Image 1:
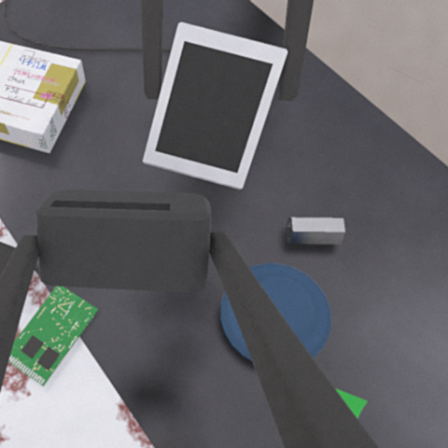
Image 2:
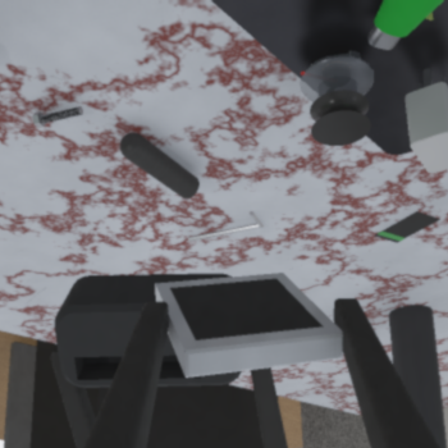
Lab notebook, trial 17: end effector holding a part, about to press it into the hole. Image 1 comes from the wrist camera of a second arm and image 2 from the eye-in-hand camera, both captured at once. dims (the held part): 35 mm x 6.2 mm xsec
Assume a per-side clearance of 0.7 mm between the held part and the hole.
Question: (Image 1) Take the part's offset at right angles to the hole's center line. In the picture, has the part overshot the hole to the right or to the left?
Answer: It has overshot to the right.

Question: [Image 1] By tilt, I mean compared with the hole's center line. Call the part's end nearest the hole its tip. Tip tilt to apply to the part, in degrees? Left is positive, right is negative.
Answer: -14°

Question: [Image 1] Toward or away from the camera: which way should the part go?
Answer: Toward the camera

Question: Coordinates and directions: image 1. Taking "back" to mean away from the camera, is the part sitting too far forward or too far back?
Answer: too far back

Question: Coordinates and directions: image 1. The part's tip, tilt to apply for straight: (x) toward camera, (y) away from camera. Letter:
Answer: y
